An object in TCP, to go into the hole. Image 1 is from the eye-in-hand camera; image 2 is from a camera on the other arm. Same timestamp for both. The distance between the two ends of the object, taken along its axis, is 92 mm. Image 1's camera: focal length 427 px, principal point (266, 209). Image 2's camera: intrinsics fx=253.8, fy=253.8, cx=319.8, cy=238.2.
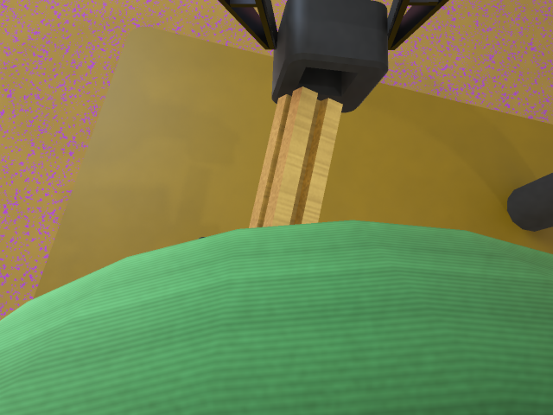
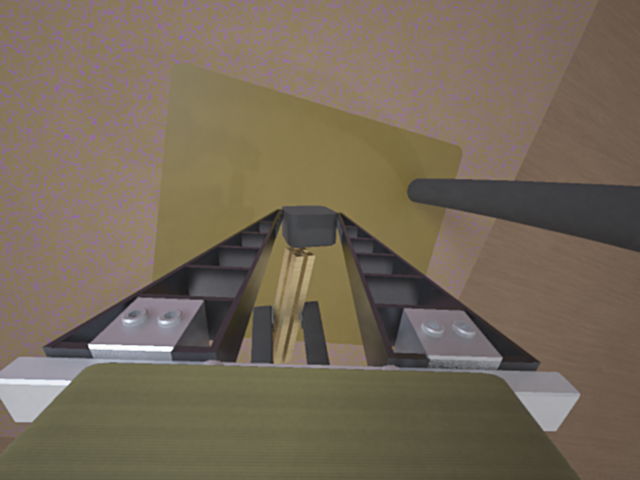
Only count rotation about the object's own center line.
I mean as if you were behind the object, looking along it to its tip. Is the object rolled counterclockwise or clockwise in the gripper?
Clockwise
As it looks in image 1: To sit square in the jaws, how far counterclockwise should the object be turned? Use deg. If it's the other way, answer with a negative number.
26
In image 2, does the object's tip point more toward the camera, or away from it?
Toward
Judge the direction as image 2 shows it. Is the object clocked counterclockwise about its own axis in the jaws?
Yes
